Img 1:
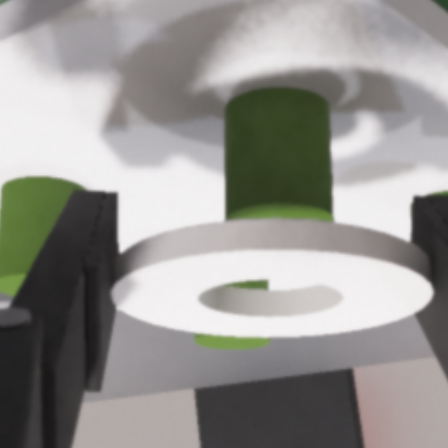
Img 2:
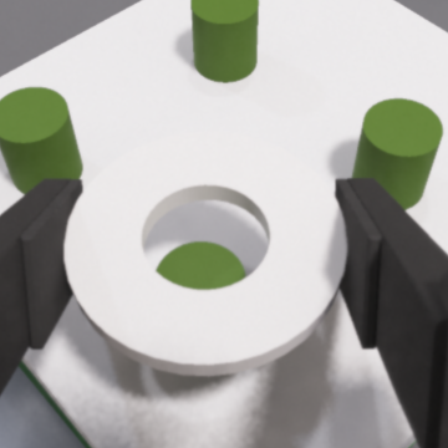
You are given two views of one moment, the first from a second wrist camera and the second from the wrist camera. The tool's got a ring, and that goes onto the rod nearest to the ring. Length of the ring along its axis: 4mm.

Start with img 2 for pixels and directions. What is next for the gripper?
It's lined up and straight, so guide it straight on.
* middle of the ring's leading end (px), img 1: (269, 270)
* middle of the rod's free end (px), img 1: (279, 222)
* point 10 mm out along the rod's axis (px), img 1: (280, 291)
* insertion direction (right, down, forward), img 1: [0.01, -0.92, 0.39]
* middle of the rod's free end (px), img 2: (199, 279)
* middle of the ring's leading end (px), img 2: (206, 249)
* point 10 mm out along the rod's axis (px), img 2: (197, 245)
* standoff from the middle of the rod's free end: 6.4 mm
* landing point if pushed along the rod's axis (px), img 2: (207, 271)
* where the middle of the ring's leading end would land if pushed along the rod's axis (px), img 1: (269, 226)

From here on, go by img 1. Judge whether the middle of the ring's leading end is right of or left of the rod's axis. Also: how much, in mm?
left, 1.5 mm

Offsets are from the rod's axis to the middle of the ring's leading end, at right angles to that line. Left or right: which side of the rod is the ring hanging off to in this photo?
left
